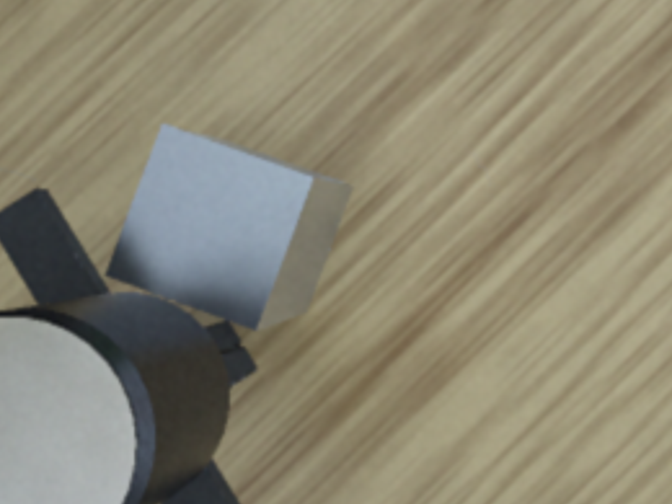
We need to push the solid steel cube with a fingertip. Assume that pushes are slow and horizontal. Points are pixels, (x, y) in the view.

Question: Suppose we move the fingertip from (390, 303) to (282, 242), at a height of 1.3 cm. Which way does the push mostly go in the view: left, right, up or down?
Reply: left

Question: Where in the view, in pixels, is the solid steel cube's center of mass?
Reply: (241, 226)

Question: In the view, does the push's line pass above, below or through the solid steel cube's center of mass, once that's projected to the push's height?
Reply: Through it

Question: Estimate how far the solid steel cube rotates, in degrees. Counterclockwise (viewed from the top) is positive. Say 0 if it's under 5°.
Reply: 0
